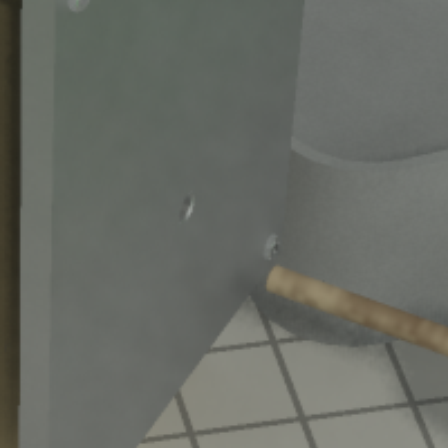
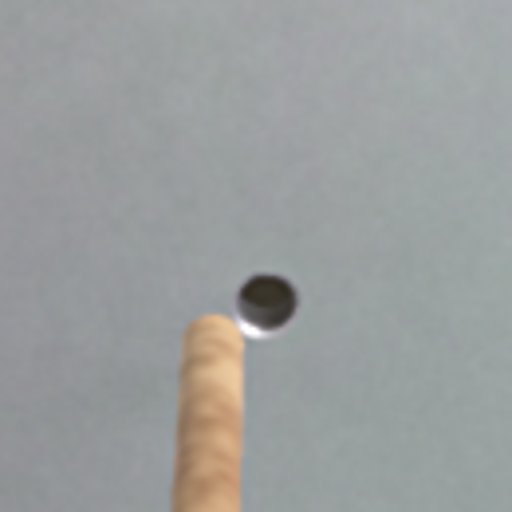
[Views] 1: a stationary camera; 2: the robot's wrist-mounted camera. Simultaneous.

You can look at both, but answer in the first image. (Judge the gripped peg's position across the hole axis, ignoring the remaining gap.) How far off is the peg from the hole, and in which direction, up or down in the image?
5.5 mm down
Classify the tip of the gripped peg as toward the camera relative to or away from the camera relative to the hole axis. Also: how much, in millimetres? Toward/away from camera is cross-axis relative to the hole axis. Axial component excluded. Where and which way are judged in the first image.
0.7 mm toward
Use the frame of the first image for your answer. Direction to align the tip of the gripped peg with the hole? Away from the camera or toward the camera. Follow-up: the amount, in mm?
0.7 mm away
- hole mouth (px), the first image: [186, 207]
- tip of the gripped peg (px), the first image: [270, 277]
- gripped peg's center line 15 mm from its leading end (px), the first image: [366, 312]
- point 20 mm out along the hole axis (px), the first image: [311, 251]
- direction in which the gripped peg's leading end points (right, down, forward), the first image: [-0.88, -0.36, 0.31]
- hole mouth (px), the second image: [266, 305]
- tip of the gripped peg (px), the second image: [212, 341]
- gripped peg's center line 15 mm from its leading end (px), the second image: [208, 443]
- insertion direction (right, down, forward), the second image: [0.01, -0.50, 0.87]
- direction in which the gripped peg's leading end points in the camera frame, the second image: [0.02, -0.50, 0.86]
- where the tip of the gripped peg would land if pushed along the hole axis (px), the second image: [212, 251]
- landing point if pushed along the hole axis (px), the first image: [172, 242]
